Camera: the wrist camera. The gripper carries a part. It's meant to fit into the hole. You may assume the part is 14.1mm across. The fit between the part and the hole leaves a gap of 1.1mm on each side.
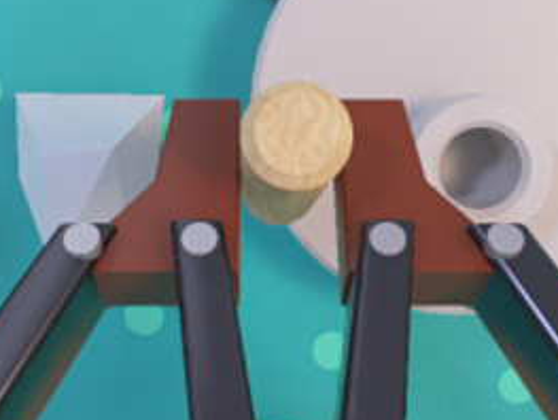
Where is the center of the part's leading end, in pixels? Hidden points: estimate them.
(278, 188)

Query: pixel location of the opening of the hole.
(481, 169)

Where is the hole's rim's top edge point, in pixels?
(483, 127)

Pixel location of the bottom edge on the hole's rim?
(480, 210)

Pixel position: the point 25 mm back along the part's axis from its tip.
(285, 168)

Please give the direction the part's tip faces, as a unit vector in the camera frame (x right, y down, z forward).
[-0.02, 0.15, 0.99]

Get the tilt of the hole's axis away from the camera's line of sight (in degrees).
17

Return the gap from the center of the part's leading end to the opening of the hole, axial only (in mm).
4

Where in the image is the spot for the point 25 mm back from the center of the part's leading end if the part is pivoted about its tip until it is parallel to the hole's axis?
(281, 214)

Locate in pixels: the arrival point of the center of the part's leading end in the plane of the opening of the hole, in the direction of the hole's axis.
(278, 185)

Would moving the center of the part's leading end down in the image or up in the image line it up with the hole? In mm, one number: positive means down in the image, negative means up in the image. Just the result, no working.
-3

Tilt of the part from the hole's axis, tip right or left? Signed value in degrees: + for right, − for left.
-1

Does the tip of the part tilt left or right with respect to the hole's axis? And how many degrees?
1° left

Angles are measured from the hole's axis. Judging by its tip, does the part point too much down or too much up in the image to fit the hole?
down

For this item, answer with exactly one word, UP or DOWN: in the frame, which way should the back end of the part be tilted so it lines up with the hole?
DOWN

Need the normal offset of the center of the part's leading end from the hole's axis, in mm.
39
